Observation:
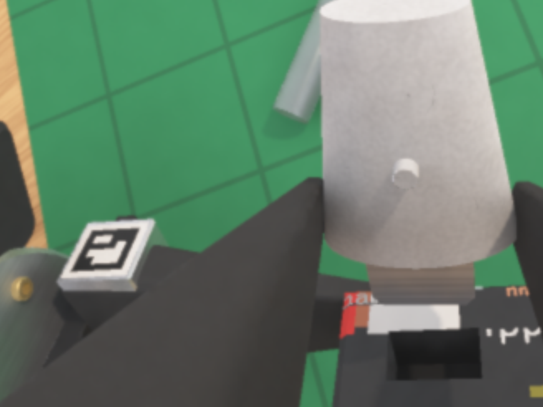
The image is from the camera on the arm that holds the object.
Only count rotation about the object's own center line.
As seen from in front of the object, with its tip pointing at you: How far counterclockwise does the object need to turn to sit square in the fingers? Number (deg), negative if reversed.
-6
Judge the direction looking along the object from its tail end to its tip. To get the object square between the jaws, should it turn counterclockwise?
Yes
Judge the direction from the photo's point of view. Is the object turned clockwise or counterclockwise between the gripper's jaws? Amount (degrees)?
Clockwise, 6 degrees
